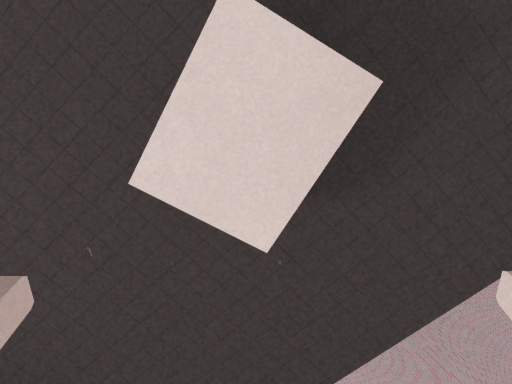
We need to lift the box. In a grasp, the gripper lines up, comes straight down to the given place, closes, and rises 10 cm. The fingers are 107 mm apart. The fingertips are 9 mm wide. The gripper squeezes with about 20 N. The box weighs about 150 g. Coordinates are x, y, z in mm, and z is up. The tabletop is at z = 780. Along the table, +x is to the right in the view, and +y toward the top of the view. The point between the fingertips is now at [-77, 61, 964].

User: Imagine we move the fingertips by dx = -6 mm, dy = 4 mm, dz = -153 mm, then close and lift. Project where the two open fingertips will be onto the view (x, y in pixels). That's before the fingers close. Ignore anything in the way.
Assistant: [157, 120] and [344, 117]

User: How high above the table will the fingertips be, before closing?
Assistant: 32 mm

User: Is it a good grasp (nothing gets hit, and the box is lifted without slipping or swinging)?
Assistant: Yes

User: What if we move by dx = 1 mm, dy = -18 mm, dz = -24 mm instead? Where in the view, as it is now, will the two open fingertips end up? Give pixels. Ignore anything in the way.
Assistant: [87, 289] and [445, 285]
